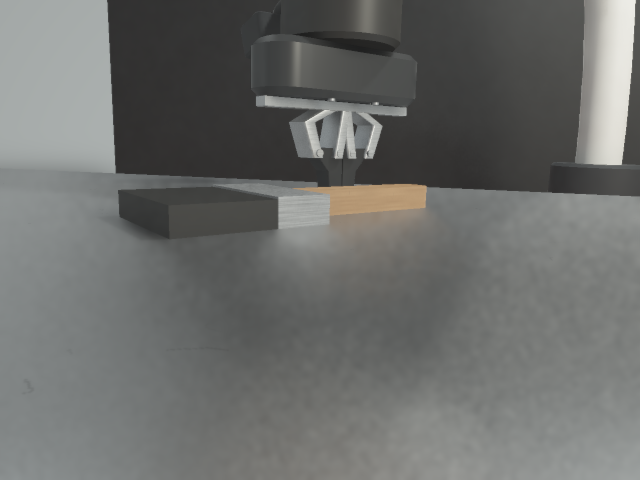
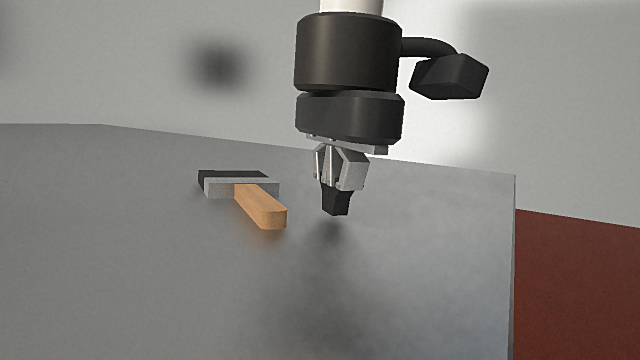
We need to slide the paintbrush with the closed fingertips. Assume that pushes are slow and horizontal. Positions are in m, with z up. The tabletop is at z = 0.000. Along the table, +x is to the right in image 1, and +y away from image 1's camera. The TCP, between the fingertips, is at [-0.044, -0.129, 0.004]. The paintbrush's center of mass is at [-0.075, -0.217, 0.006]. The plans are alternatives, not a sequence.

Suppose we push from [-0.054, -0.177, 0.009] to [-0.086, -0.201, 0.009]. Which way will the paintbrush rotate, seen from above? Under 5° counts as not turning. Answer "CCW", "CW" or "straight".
CCW

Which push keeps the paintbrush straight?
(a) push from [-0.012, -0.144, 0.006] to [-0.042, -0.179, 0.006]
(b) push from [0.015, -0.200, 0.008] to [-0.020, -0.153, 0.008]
(a)

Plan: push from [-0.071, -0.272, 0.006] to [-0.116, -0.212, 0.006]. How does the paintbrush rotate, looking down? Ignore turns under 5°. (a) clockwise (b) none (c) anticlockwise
a

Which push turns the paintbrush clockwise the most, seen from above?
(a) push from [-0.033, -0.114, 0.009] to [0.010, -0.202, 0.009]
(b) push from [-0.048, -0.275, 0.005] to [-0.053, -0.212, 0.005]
(a)

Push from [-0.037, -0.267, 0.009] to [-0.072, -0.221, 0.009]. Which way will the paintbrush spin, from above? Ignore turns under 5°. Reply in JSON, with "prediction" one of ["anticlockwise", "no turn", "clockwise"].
{"prediction": "no turn"}

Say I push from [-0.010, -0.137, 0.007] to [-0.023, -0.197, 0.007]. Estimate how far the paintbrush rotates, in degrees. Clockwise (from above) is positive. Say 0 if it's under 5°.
21

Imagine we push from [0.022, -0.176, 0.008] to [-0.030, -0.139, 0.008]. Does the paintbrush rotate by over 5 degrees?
Yes.

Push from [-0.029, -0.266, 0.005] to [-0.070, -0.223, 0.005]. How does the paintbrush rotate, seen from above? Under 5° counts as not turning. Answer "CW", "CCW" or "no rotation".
no rotation

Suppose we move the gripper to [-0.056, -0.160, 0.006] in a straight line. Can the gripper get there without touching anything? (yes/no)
yes

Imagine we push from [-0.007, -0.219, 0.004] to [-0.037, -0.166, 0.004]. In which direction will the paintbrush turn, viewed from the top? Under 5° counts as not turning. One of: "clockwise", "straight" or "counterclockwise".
counterclockwise
